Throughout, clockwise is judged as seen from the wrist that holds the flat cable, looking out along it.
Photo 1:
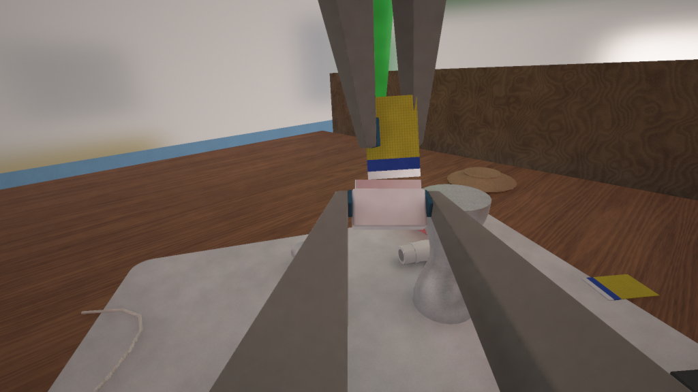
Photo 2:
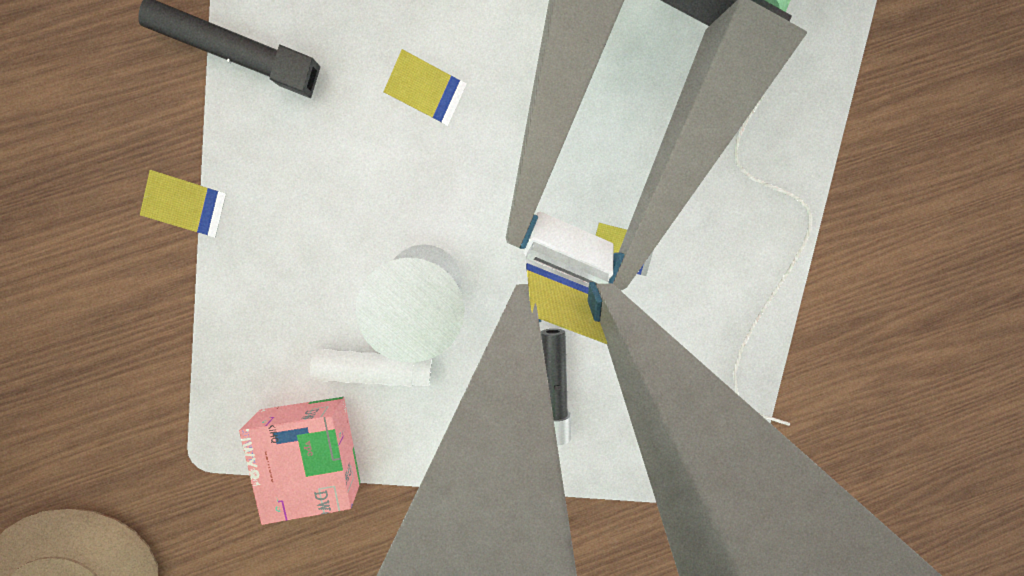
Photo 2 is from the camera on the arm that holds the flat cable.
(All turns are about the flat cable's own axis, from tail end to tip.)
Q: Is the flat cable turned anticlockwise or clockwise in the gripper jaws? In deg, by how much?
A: 24° clockwise
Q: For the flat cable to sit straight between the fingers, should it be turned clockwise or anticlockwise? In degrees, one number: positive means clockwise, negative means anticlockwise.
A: -24
